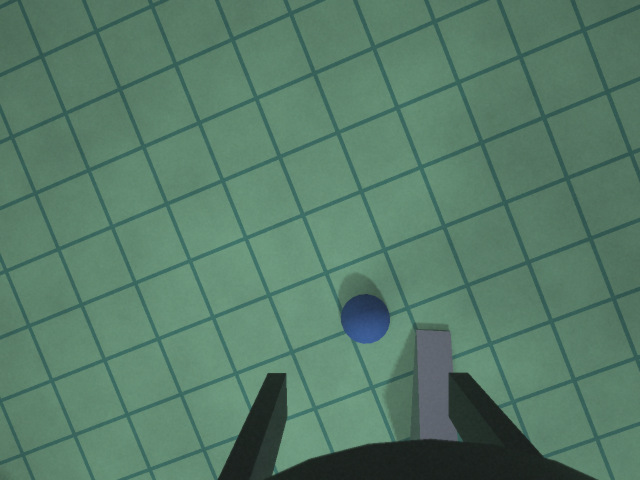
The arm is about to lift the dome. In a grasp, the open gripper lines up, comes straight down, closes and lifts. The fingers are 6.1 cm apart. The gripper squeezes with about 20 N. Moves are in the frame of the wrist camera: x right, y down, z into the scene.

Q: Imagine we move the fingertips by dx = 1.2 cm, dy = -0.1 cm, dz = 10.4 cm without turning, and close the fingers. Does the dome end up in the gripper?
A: No.

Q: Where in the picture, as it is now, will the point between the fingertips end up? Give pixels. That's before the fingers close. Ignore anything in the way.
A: [364, 324]

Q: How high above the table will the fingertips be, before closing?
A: 1.3 cm
